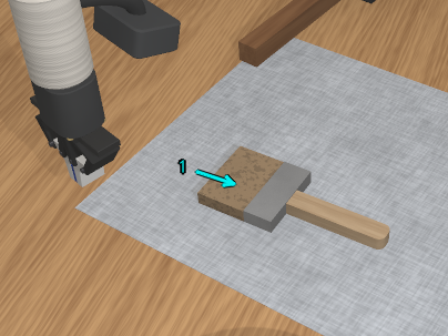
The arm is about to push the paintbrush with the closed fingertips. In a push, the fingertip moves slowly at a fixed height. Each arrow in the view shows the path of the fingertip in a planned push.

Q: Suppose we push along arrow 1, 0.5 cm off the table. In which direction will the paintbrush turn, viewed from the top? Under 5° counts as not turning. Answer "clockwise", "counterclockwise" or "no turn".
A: no turn
